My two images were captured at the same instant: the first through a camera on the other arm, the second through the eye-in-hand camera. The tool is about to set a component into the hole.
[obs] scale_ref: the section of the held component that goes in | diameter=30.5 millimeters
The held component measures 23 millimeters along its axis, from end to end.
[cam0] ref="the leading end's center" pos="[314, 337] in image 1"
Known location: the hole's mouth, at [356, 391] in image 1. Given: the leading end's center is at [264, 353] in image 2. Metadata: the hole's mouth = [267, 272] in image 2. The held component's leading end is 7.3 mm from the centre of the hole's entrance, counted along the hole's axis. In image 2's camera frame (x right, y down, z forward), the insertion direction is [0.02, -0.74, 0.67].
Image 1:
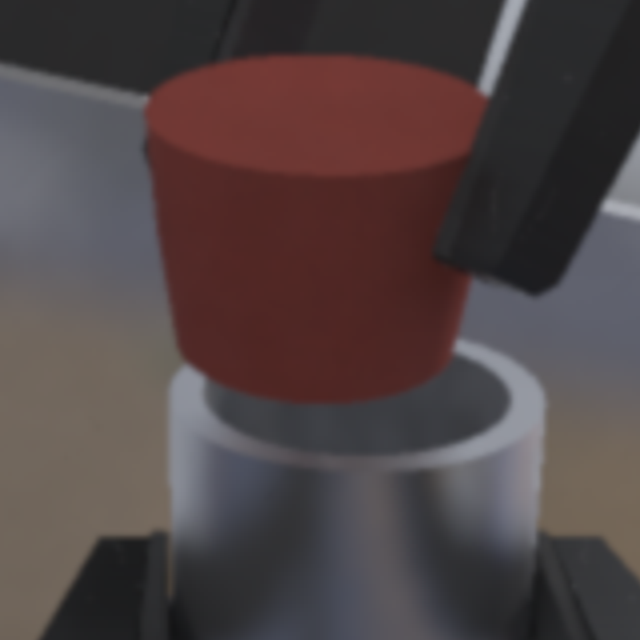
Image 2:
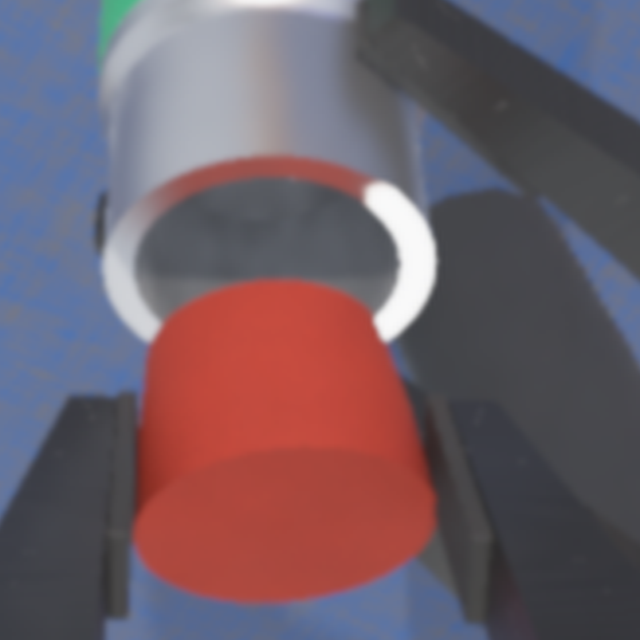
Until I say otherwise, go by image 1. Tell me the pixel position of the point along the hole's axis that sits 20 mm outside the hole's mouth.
[361, 199]
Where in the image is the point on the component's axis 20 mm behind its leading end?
[321, 141]
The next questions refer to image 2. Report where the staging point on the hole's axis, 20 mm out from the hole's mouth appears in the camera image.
[272, 411]
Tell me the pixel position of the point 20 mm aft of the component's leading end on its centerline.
[282, 505]
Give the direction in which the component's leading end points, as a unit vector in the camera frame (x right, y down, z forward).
[-0.06, -0.77, 0.63]
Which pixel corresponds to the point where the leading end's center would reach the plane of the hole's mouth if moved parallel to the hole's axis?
[263, 305]
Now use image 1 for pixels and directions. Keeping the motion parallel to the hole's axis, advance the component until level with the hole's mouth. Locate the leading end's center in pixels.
[313, 406]
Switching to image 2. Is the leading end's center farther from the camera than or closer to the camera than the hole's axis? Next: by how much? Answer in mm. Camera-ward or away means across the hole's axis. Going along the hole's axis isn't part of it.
Farther, 5.8 mm
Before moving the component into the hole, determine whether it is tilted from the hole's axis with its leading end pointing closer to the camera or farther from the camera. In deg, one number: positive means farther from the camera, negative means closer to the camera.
-4
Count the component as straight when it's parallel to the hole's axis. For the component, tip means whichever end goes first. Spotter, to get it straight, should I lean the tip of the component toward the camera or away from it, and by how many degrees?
Away from the camera, 4°
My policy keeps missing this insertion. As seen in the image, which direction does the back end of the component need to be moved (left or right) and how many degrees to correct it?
Left, 4 degrees
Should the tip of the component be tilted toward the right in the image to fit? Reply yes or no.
yes
